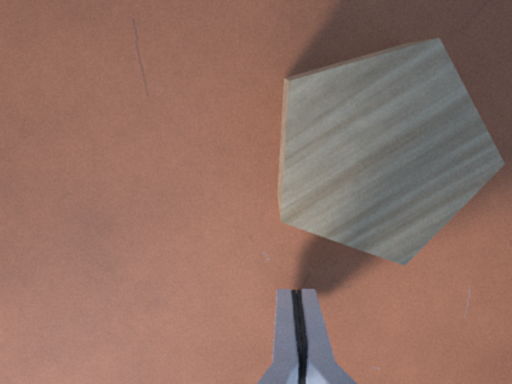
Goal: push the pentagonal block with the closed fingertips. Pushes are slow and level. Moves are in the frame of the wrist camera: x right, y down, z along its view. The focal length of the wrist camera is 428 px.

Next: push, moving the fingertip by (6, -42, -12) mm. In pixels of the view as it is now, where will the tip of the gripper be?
(319, 173)

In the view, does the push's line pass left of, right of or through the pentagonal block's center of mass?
Left of it

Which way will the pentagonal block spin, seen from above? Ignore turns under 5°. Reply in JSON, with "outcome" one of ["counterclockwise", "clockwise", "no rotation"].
{"outcome": "clockwise"}
